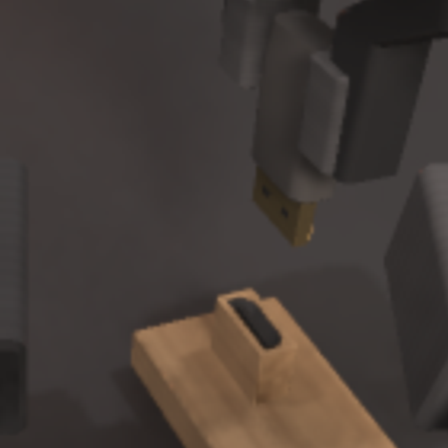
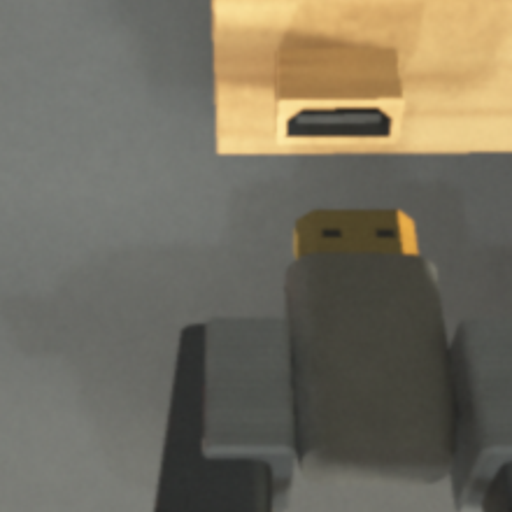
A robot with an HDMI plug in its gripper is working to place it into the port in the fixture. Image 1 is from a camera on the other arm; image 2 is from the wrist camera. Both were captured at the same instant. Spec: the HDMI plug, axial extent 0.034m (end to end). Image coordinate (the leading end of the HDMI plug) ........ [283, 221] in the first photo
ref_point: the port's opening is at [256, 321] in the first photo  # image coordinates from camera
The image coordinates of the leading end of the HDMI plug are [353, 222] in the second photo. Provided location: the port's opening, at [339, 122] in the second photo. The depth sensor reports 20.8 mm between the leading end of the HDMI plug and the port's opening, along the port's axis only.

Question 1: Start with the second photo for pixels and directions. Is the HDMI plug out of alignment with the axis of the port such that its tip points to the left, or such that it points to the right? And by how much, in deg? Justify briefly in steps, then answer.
Tip at [353, 222]
30 mm back along its center line: [373, 431]
If it were straight, that would be at [374, 433]
The difference has a component of 1.5 px to the left
At about 10.03 px/mm, that's 1.5 / 10.03 = 0.1 mm
Its back end leans asin(0.1 / 30) = 0° that way
Answer: 0 degrees

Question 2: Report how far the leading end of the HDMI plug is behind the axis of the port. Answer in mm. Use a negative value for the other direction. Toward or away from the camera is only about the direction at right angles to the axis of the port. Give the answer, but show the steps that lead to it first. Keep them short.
The second photo: tip at [353, 222], port at [339, 122]
The first photo: tip at [283, 221], port at [256, 321]
Let g be the gap along the axis, d the offset away from the second photo's camera, and s the offset to the right in the second photo
s ≈ 0.6 mm
In the second photo it looks 11.5 mm out along the axis: 0.62 g + 0.78 d = 11.5
In the first photo it looks 16.7 mm out along the axis: 0.77 g - 0.44 d - 0.45 s = 16.7
Solving: g = 20.9 mm, d = -1.9 mm
Answer: -1.9

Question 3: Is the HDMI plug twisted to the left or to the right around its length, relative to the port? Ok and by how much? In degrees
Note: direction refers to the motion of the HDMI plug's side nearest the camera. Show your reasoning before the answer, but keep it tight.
Across its tip, its midline runs from [295, 221] to [412, 222]
Matched to the port, that would run from [295, 222] to [412, 221]
So it's rolled about 1° to the right
Answer: 1 degree right
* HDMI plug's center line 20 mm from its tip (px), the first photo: [301, 115]
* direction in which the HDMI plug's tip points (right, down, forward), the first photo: [-0.02, 0.78, 0.63]
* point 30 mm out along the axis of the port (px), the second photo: [355, 290]
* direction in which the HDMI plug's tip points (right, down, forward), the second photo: [0.01, -0.83, 0.56]
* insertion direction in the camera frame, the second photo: [0.01, -0.84, 0.55]
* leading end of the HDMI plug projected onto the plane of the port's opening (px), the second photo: [342, 110]
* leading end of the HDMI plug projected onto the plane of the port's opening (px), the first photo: [267, 320]
